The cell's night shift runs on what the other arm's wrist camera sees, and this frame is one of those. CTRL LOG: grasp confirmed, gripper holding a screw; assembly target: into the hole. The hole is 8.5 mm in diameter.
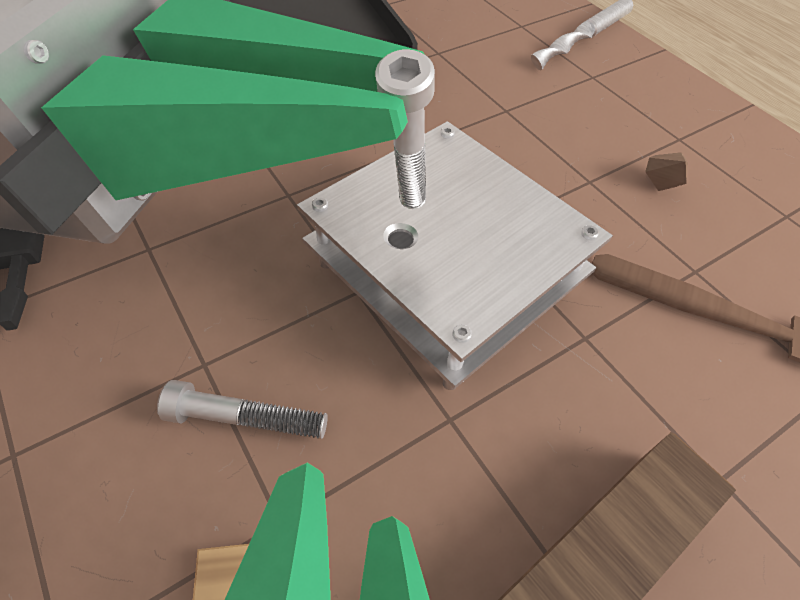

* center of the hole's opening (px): (400, 235)
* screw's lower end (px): (412, 198)
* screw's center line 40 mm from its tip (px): (406, 101)
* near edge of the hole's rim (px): (400, 245)
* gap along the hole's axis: 19.4 mm
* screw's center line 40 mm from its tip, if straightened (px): (422, 72)
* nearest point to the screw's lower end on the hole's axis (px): (403, 191)
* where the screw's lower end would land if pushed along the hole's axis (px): (409, 242)
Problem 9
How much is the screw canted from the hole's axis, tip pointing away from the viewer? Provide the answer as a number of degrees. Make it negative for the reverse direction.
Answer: 14
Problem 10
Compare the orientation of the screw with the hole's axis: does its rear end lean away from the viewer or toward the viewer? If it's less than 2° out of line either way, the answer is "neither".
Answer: toward
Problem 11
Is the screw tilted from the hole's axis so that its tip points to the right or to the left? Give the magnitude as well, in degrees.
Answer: right, 4°
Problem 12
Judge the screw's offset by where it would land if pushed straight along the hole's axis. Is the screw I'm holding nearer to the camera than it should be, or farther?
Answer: It's nearer than it should be.
